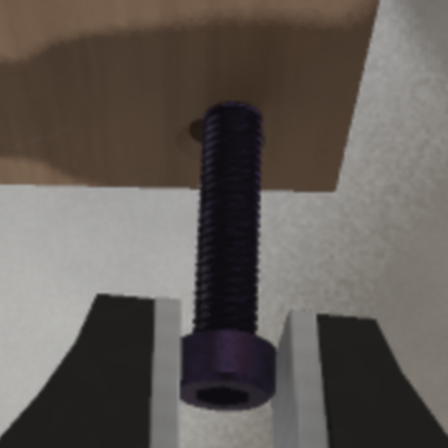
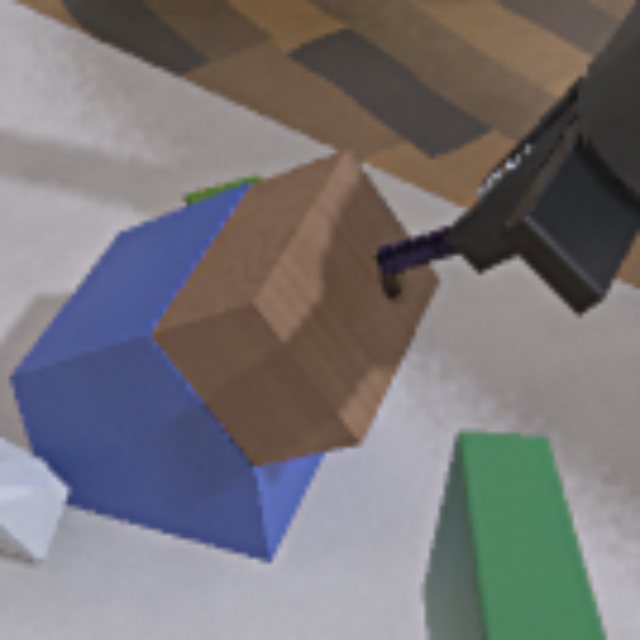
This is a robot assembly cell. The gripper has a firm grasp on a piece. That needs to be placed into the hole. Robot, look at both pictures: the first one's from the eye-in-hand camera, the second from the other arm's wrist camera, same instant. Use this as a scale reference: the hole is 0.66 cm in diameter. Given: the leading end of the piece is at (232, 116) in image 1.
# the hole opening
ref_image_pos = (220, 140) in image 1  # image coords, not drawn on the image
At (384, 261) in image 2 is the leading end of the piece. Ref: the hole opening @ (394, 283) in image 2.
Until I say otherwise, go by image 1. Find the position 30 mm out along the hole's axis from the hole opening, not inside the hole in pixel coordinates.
(208, 415)
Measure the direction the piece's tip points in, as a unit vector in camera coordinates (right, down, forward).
[0.11, -0.91, 0.40]
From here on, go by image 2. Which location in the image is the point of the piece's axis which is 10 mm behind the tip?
(425, 248)
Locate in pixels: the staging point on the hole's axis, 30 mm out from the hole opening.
(522, 245)
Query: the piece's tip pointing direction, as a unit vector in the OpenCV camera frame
[-0.73, 0.26, 0.63]
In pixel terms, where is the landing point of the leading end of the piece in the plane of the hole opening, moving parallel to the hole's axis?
(384, 261)
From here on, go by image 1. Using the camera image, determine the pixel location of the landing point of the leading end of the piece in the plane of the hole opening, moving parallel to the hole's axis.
(232, 115)
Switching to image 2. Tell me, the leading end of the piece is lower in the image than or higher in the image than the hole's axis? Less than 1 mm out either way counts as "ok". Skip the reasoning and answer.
Higher
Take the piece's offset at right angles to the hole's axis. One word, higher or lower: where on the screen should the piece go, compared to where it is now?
lower
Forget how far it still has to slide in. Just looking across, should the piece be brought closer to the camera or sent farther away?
farther away
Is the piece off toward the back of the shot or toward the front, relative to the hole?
Toward the front
